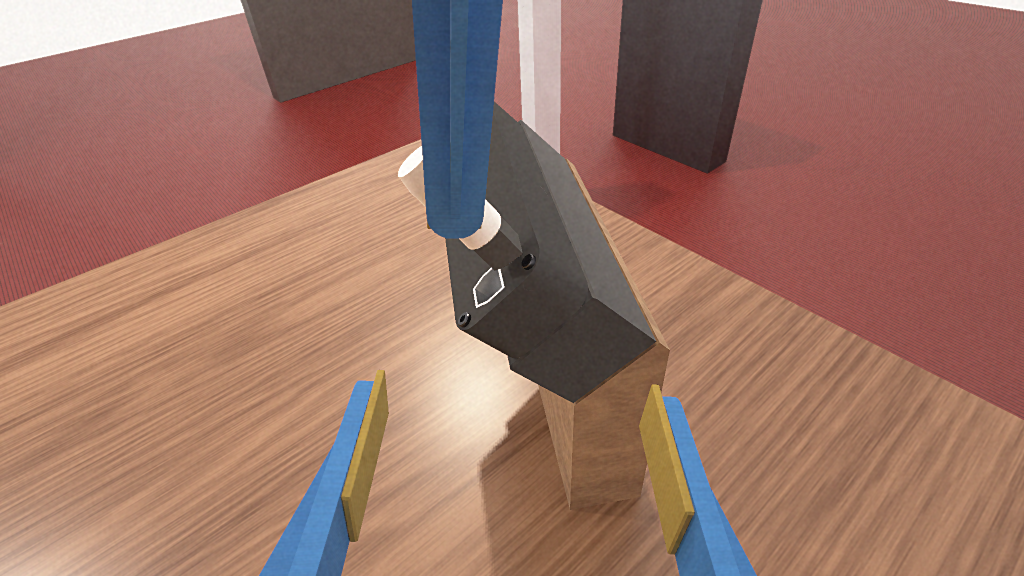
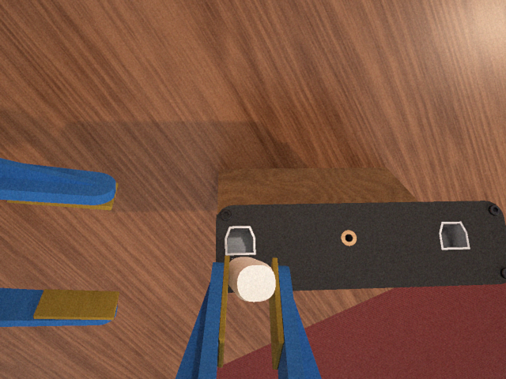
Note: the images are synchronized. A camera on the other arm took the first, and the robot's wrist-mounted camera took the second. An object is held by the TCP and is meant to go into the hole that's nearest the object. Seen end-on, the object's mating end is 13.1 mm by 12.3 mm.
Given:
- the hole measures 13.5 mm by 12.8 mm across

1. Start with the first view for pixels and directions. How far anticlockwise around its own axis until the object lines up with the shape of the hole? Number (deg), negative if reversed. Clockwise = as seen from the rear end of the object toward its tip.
-1
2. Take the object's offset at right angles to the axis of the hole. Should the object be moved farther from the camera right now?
Yes
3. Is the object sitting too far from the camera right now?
No
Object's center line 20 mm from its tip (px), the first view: (470, 217)
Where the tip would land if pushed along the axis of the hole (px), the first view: (517, 260)
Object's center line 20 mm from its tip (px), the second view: (245, 275)
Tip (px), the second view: (239, 270)
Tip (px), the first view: (507, 254)
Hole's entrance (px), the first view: (487, 286)
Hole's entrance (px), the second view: (240, 240)
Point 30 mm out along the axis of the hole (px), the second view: (242, 232)
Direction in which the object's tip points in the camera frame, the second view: [-0.16, 0.11, 0.98]
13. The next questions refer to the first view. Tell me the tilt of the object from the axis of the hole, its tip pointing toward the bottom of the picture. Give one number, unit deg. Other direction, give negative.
9
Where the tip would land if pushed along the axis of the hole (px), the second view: (239, 271)
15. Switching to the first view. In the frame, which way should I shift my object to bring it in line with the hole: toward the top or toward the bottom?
bottom
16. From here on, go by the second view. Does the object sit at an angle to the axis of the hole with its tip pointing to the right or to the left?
Left
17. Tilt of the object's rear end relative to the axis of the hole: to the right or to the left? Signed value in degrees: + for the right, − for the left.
6
